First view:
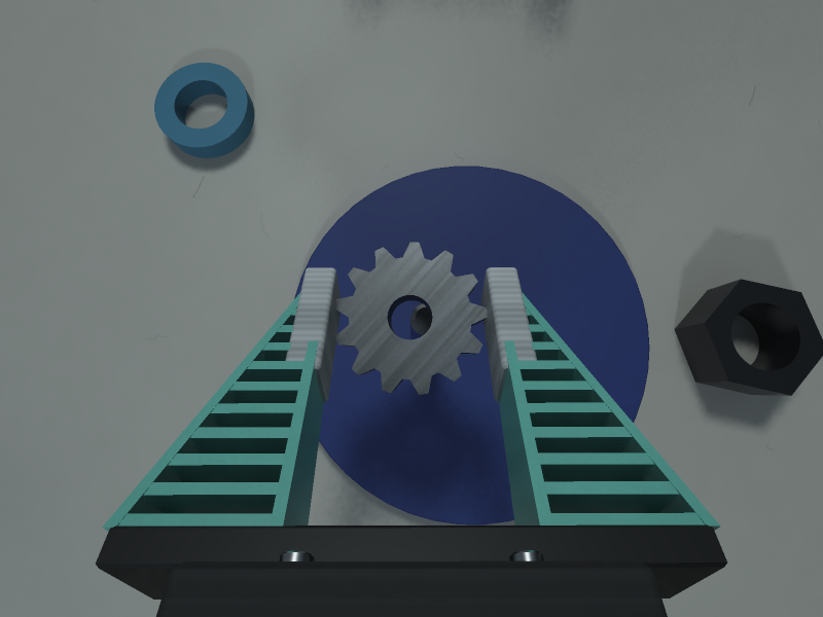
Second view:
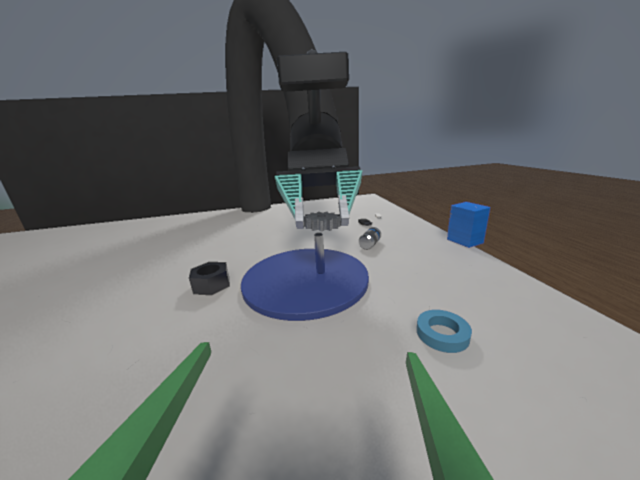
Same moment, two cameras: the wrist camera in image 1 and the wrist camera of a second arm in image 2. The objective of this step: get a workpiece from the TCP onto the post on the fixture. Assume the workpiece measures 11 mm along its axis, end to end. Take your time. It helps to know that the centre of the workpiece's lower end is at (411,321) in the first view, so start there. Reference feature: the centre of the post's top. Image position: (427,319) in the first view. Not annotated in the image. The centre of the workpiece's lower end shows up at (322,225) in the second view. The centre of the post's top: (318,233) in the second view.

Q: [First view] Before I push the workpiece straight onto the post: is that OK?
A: No. Tilt the workpiece's top 3° to the right and 3° toward the top of the picture, pivoting on its bottom. Shift the workpiece 4 mm to the right and 2 mm toward the top of the picture. Then push it straight on.
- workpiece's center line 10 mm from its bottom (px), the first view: (410,317)
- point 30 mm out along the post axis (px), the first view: (431,300)
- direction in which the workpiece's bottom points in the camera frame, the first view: [0.05, 0.11, 0.99]
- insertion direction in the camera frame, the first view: [0.00, 0.17, 0.99]
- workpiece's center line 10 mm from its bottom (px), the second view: (322,216)
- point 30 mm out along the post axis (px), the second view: (316,205)
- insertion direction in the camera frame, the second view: [0.06, 0.92, 0.38]
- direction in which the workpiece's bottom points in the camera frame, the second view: [0.01, 0.94, 0.33]
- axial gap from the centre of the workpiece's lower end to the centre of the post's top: 8 mm
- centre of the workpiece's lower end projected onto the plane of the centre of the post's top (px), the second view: (322,232)
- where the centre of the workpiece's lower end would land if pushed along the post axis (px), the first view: (411,324)
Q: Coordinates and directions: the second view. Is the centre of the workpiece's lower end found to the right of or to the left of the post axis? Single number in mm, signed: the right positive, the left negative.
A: 4
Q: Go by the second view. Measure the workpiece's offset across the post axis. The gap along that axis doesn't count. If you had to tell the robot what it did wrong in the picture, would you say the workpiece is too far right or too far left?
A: I'd say it's too far right.
